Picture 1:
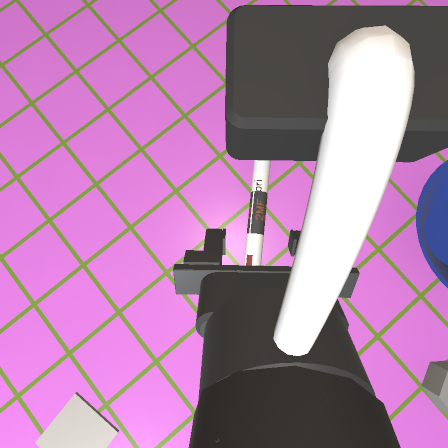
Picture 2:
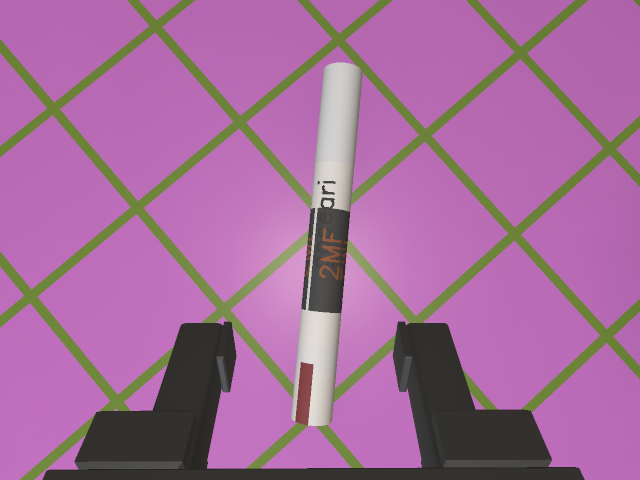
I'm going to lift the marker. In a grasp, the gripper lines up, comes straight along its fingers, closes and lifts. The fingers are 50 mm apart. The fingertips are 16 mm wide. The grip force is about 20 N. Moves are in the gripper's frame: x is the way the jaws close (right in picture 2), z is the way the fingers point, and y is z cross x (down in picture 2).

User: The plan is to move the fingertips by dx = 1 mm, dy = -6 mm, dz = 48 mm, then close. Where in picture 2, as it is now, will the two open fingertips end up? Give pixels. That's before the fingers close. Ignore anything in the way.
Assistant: (252, 235) and (380, 235)

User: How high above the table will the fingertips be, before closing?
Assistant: 13 mm

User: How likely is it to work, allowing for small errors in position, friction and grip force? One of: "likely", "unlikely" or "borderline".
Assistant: likely
